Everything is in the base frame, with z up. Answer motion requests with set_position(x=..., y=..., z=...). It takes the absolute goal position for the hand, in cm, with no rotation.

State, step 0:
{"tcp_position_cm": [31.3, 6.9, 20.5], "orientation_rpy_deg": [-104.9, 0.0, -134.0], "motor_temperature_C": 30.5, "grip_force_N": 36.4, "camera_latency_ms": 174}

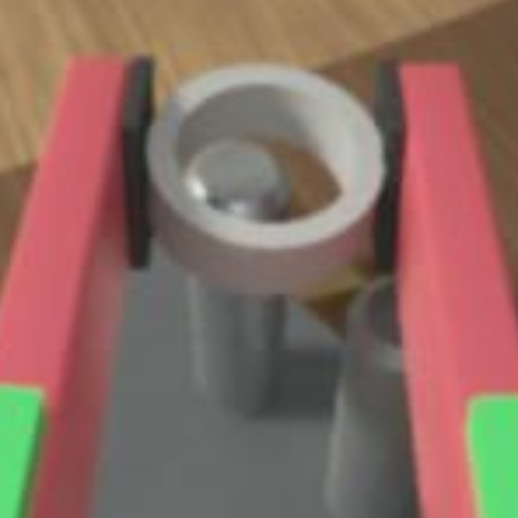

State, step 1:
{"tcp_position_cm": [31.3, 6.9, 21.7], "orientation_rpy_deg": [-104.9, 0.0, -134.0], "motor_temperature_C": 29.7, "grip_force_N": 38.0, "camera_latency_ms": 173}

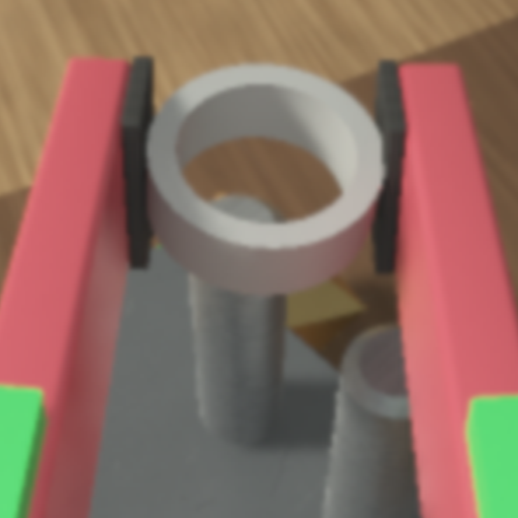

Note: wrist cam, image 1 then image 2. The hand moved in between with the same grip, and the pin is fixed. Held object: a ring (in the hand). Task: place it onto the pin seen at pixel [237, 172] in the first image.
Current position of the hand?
[31.3, 6.9, 21.7]

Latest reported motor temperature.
29.7 C

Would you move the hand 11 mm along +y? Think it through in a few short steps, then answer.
Now at [31.3, 6.9, 21.7]
Move by [0.0, 1.1, 0.0]
x: 31.3 + 0.0 = 31.3
y: 6.9 + 1.1 = 8.0
z: 21.7 + 0.0 = 21.7
Answer: set_position(x=31.3, y=8.0, z=21.7)
